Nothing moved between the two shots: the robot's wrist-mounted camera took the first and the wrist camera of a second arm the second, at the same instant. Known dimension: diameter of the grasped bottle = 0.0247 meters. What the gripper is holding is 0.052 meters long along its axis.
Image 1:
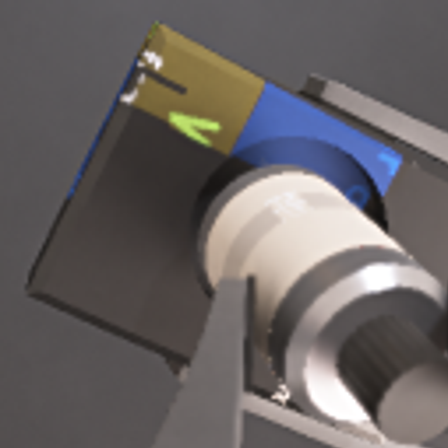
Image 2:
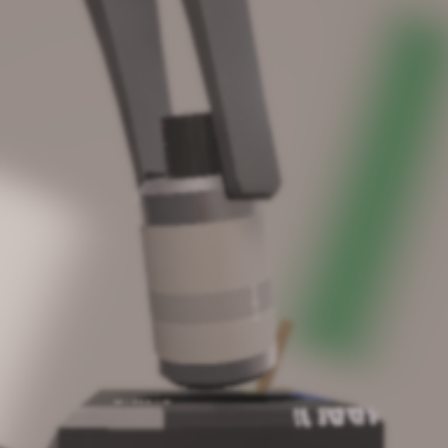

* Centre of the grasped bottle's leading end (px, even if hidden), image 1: (267, 230)
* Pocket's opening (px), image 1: (289, 236)
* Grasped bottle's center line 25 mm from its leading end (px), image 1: (331, 303)
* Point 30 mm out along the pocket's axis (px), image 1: (331, 280)
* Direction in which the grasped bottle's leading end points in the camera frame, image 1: [-0.38, -0.29, 0.88]
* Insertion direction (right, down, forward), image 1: [-0.19, -0.07, 0.98]
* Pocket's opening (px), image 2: (221, 397)
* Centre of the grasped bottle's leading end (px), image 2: (217, 372)
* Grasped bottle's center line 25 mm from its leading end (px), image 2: (206, 251)
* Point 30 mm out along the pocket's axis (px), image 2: (220, 246)
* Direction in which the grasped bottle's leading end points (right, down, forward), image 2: [0.12, 0.97, 0.20]
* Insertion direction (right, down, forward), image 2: [0.00, 1.00, -0.08]
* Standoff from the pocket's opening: 4.9 mm
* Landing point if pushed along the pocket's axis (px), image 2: (217, 396)
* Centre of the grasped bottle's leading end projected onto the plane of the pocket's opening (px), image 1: (262, 224)
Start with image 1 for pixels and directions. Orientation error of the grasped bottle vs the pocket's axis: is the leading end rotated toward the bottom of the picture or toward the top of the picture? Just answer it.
Up
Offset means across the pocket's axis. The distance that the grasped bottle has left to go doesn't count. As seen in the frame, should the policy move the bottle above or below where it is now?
Below
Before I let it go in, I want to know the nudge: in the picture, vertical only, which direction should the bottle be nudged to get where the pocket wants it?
Down
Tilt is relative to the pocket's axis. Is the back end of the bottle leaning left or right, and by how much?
Right, 11°
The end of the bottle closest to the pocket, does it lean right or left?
It leans left.
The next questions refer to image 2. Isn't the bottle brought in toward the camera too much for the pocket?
No
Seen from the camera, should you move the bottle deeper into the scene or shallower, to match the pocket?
Shallower
